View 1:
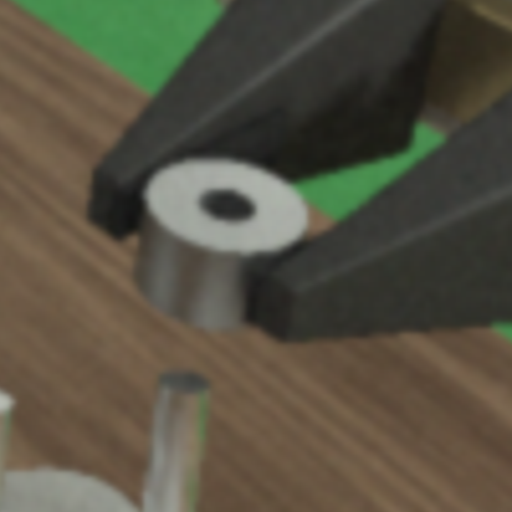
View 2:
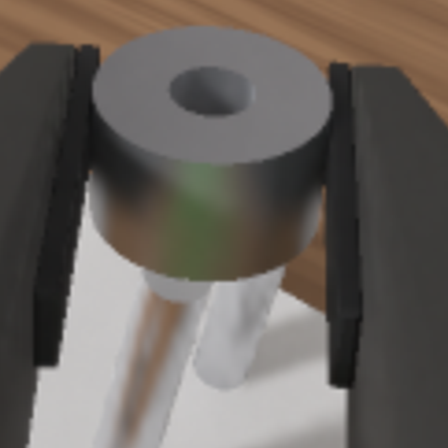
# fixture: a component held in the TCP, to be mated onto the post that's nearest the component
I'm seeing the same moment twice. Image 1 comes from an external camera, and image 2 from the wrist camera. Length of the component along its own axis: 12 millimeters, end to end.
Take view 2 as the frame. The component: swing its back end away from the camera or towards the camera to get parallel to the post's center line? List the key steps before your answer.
Bottom at (204, 207)
10 mm back along its center line: (211, 113)
If it were straight, that would be at (229, 125)
The difference has a component of 7.9 px away from the camera
At about 8.06 px/mm, that's 7.9 / 8.06 = 1.0 mm
Its back end leans asin(1.0 / 10) = 6° that way, so its bottom points towards the camera
So: Towards
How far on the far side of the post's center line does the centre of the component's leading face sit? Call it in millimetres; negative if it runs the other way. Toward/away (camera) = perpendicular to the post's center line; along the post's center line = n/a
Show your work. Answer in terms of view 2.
View 2: bottom at (204, 207), post at (177, 274)
View 1: bottom at (211, 285), post at (184, 381)
Let g be the gap along the axis, d the offset away from view 2's camera, and s the offset to the right in view 2
s ≈ 0.6 mm
In view 2 it looks 6.1 mm out along the axis: 0.68 g + 0.73 d = 6.1
In view 1 it looks 12.4 mm out along the axis: 0.9 g - 0.3 d + 0.3 s = 12.4
Solving: g = 12.5 mm, d = -3.3 mm
So: -3.3
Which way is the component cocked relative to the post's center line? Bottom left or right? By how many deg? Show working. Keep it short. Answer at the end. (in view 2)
Bottom at (204, 207)
10 mm back along its center line: (211, 113)
If it were straight, that would be at (229, 125)
The difference has a component of 21.4 px left
At about 11.98 px/mm, that's 21.4 / 11.98 = 1.8 mm
Its back end leans asin(1.8 / 10) = 10° that way, so its bottom points right
So: Right, 10°
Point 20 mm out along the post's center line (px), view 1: (201, 236)
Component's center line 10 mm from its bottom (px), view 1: (224, 219)
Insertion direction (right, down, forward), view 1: [-0.06, 0.93, 0.36]
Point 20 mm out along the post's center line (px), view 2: (224, 118)
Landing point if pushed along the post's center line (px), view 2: (175, 302)
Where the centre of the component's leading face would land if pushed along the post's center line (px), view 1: (200, 374)
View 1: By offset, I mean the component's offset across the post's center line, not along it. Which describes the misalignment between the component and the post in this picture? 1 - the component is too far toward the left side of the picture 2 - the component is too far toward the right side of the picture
2
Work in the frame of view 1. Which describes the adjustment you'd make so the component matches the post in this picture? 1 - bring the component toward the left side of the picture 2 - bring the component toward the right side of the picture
1
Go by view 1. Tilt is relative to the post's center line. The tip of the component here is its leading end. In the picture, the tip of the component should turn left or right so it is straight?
right
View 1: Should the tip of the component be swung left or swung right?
It should be swung right.
